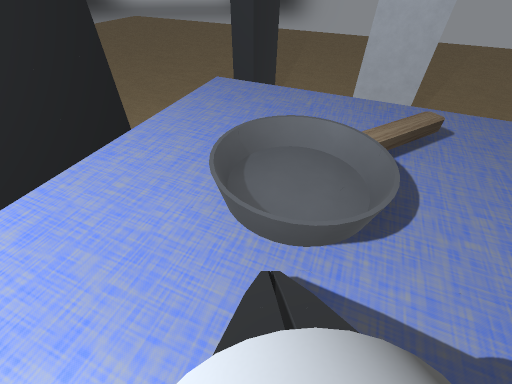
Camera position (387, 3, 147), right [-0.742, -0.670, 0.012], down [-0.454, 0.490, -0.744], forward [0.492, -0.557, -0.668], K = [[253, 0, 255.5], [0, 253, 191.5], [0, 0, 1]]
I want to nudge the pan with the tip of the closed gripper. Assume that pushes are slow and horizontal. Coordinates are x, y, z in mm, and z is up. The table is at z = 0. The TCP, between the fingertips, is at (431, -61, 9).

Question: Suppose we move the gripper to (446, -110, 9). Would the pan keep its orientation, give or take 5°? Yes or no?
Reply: Yes

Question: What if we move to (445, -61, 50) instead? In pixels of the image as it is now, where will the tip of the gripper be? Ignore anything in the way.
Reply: (252, 221)
